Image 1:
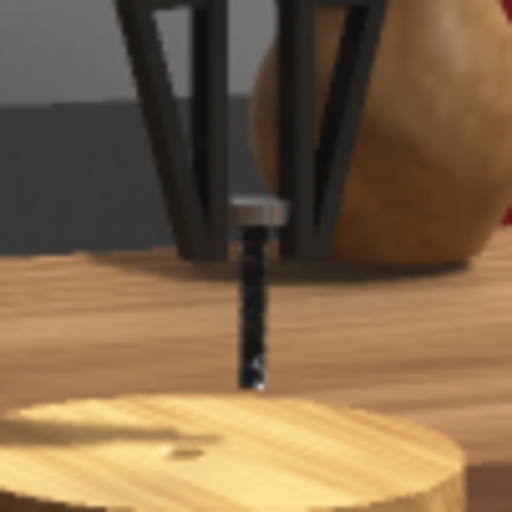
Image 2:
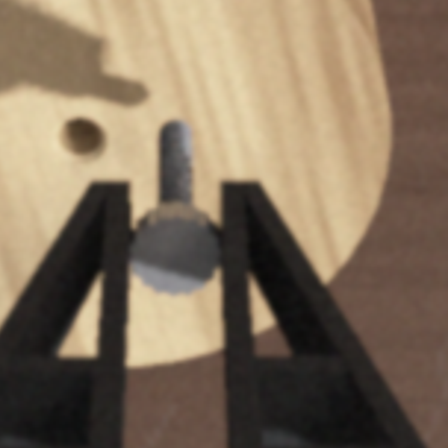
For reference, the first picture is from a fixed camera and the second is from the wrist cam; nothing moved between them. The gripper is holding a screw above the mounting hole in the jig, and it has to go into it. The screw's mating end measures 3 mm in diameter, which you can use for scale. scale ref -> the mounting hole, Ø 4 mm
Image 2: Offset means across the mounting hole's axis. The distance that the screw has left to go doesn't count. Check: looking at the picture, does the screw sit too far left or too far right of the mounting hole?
Too far right

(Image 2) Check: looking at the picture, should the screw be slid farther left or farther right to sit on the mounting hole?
Farther left

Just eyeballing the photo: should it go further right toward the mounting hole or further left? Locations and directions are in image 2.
It should go further left.

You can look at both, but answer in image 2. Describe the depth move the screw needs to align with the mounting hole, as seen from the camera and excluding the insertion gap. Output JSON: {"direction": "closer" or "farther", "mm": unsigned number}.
{"direction": "farther", "mm": 4.8}

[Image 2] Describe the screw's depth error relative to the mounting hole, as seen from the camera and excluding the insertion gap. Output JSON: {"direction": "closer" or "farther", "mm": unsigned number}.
{"direction": "closer", "mm": 4.8}

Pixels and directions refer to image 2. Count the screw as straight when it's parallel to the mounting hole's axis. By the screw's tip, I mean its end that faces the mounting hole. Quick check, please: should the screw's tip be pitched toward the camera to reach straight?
Yes
